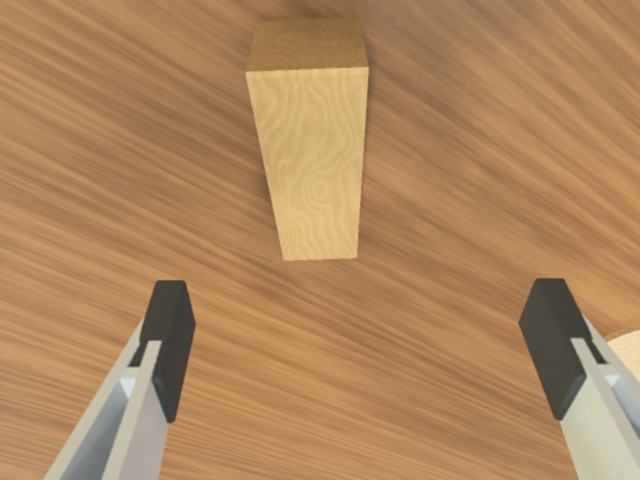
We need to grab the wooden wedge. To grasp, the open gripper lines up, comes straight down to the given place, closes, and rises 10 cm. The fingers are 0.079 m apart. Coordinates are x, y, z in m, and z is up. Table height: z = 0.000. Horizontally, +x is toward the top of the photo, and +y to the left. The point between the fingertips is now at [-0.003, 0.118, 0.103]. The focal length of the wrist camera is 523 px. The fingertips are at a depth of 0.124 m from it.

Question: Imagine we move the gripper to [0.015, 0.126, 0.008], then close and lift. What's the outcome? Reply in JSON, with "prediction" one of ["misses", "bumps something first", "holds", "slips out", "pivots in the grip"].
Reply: {"prediction": "holds"}

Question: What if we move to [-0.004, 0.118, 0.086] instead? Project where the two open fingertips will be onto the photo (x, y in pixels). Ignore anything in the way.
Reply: [203, 256] and [504, 255]

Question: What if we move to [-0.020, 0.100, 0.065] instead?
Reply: [278, 248] and [529, 247]
